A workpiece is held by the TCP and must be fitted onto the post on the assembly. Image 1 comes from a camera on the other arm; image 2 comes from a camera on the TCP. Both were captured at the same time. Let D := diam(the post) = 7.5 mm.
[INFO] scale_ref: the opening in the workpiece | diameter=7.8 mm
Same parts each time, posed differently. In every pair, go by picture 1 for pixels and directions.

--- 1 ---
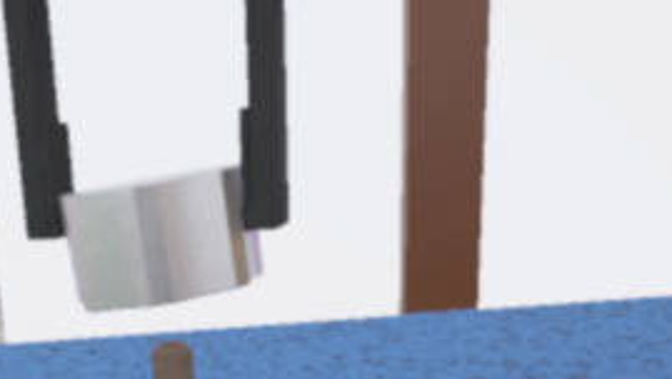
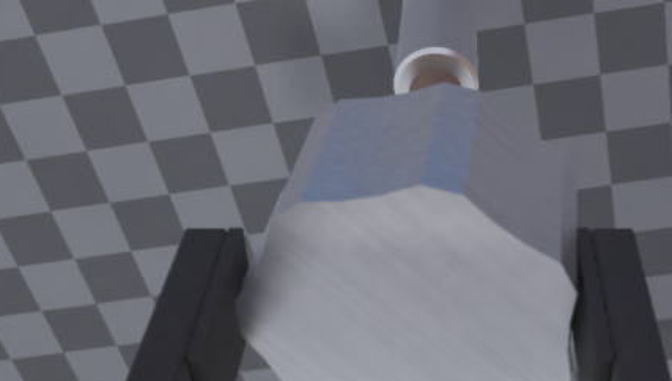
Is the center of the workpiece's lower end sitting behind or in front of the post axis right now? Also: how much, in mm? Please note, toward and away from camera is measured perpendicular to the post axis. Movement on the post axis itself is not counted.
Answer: Behind, 1.2 mm
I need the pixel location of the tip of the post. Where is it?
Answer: (171, 342)
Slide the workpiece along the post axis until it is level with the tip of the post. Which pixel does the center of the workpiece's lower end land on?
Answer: (173, 340)

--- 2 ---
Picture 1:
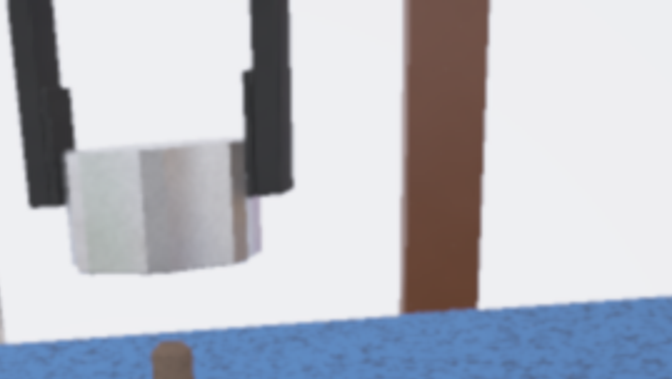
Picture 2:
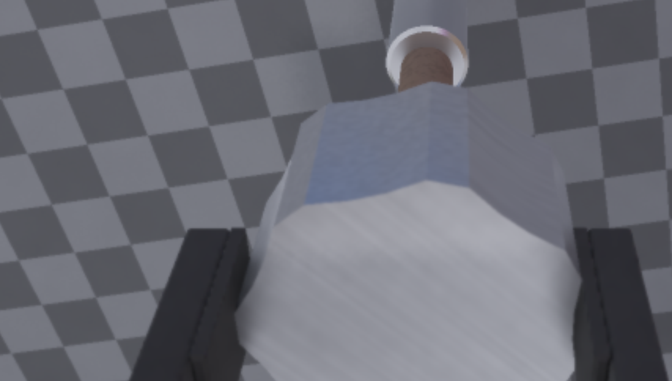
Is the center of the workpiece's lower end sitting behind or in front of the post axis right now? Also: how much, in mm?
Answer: 0.0 mm
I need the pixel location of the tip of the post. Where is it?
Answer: (171, 342)
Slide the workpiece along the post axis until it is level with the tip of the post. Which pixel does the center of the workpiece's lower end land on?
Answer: (171, 342)

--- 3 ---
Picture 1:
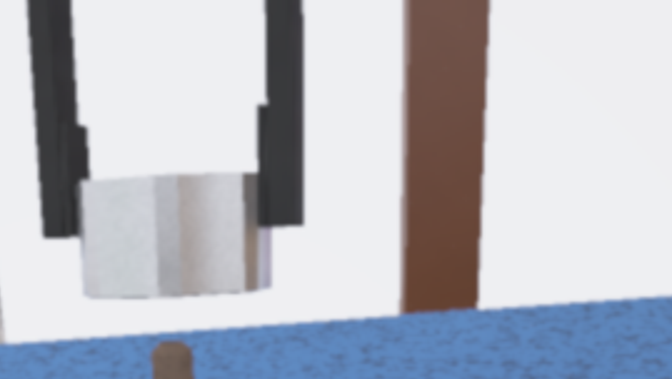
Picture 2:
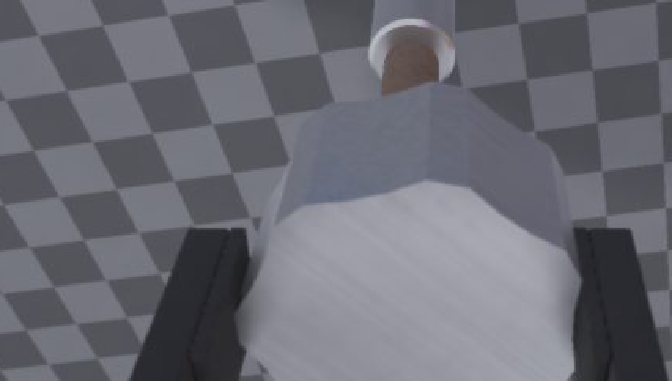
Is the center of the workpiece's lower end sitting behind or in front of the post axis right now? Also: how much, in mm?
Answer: In front, 0.8 mm
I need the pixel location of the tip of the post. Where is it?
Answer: (171, 342)
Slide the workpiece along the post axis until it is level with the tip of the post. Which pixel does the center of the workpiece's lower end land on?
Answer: (179, 342)

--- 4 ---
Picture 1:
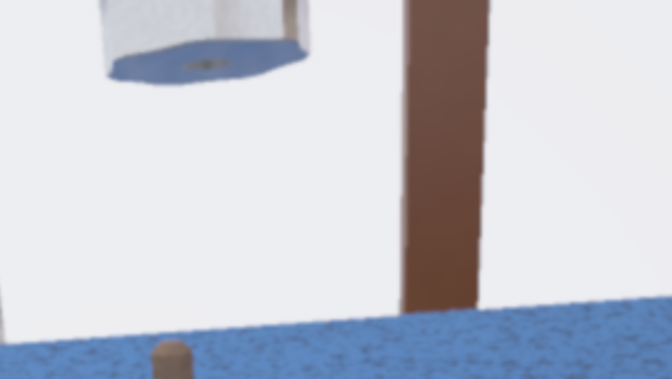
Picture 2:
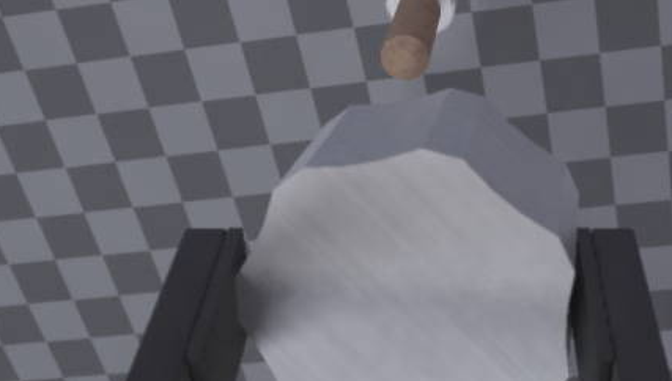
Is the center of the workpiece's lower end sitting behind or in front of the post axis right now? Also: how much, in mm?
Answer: In front, 2.7 mm
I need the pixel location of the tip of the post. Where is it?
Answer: (171, 342)
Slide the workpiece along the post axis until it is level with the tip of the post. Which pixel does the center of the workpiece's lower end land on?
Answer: (220, 341)

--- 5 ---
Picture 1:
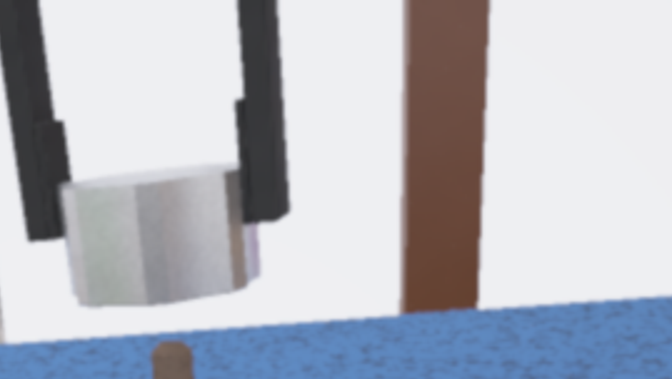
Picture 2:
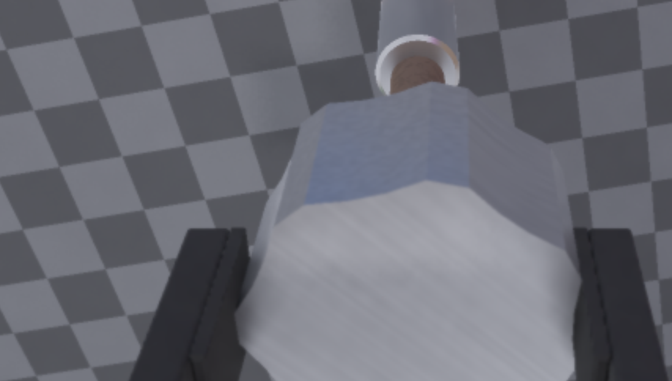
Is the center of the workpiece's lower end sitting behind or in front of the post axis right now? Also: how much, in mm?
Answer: In front, 1.3 mm
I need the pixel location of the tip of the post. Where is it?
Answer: (171, 342)
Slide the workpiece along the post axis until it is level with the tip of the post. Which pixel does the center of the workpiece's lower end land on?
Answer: (169, 343)

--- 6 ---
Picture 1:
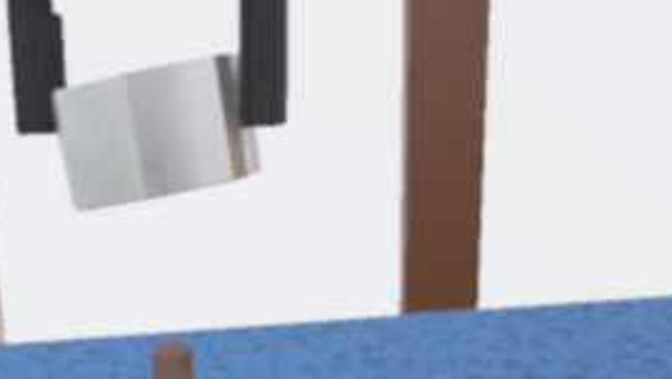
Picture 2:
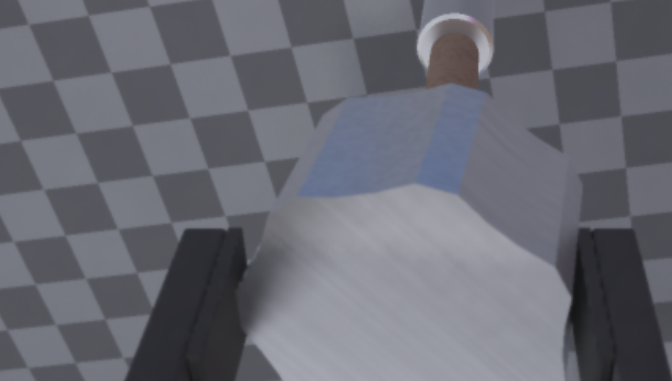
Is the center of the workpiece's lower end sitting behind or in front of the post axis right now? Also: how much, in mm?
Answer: Behind, 3.0 mm
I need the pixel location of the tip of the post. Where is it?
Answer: (171, 342)
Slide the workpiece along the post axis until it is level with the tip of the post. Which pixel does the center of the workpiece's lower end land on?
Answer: (175, 338)
